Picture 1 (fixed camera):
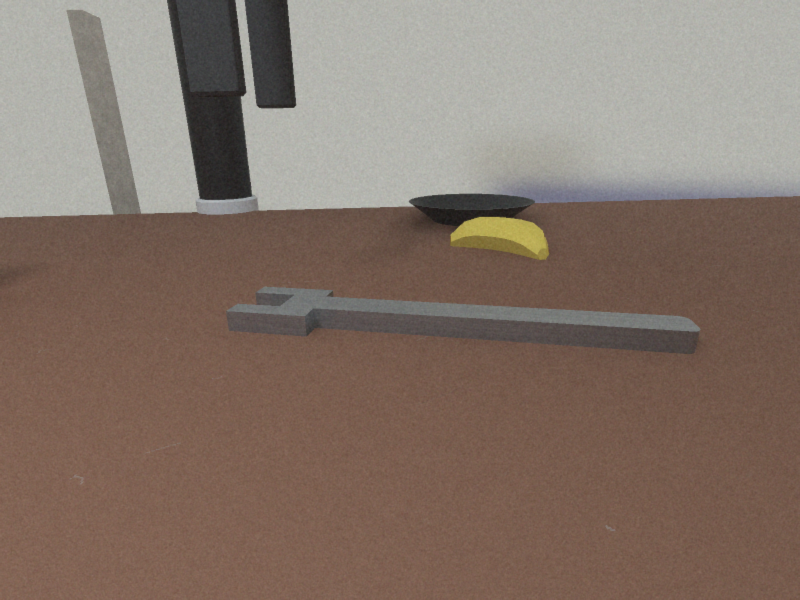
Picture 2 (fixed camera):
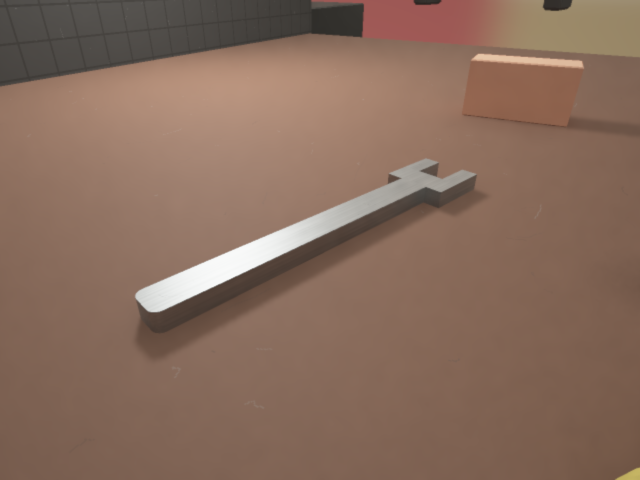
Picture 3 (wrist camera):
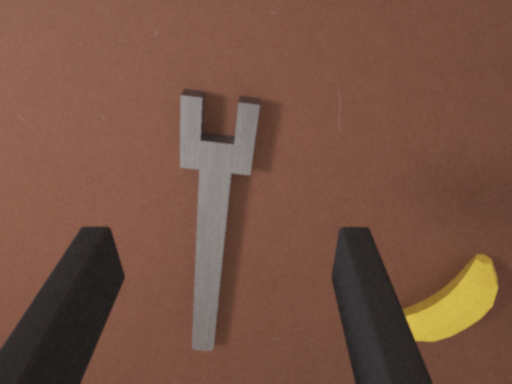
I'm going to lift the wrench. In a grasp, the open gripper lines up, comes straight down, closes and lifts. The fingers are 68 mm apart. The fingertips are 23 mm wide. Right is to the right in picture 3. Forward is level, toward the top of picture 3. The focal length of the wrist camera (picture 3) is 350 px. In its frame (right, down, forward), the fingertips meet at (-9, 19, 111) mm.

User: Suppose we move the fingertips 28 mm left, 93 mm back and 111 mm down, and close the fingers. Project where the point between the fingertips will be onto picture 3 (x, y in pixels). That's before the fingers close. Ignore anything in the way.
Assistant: (206, 238)

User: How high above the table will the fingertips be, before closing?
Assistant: 6 mm

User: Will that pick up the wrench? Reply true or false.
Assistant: true

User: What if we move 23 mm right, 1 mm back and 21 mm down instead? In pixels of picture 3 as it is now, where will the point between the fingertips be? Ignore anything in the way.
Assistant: (292, 214)

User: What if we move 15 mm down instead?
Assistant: (230, 221)

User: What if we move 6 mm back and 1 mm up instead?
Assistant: (227, 266)

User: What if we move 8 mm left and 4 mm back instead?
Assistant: (203, 261)
